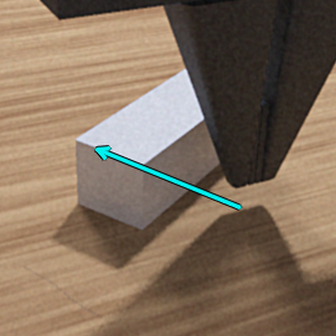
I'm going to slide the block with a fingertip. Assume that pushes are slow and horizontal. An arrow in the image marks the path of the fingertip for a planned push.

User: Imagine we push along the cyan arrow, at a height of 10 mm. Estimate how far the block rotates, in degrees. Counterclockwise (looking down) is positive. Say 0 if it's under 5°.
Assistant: -52
